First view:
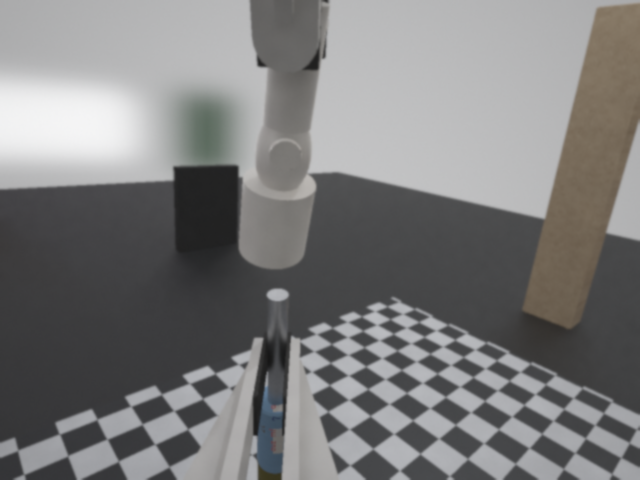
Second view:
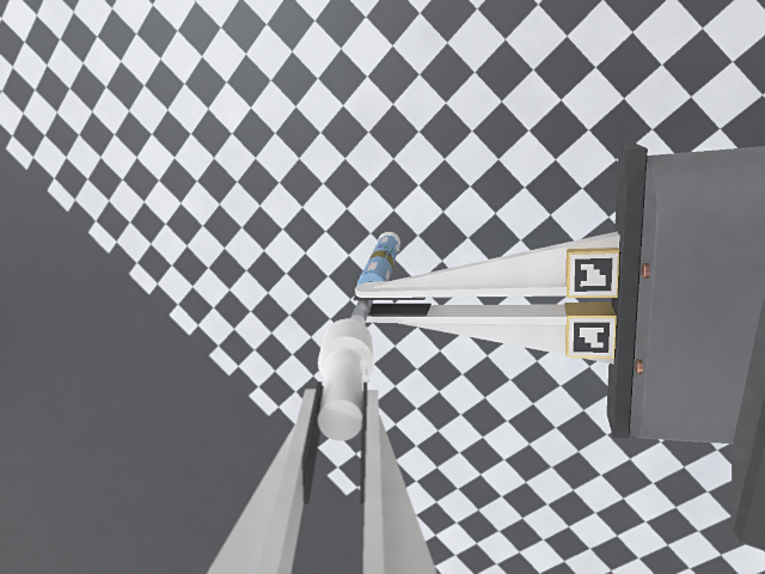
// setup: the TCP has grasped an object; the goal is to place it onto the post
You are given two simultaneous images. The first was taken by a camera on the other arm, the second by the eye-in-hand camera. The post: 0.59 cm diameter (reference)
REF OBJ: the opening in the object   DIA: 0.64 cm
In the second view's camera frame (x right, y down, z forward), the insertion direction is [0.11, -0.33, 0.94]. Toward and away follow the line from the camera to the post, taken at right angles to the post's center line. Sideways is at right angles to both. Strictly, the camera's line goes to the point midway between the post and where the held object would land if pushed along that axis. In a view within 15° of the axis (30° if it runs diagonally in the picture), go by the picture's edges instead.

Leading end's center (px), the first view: (271, 248)
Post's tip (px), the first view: (277, 294)
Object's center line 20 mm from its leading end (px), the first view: (279, 181)
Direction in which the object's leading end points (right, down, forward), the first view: [-0.16, 0.80, 0.58]
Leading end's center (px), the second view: (347, 342)
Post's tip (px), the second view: (357, 322)
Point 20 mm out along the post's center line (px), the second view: (347, 345)
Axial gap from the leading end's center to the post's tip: 14 mm
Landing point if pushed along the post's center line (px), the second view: (354, 326)
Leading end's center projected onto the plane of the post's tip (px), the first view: (271, 291)

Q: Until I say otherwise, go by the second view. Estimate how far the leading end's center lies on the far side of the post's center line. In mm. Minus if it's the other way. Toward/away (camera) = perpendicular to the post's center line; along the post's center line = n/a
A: 2

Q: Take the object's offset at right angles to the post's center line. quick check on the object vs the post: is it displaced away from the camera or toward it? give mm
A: away from the camera, 2 mm

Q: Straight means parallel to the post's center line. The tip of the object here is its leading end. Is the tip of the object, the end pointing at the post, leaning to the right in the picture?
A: No

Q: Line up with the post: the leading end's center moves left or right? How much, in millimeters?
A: 0 mm

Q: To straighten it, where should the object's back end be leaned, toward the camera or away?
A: It should be leaned away from the camera.

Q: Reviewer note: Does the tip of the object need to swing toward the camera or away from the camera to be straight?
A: The tip needs to swing 10° toward the camera.

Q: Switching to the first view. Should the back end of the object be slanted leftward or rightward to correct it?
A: It should be slanted leftward.

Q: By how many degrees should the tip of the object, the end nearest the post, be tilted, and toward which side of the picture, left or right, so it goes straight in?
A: 5° to the right
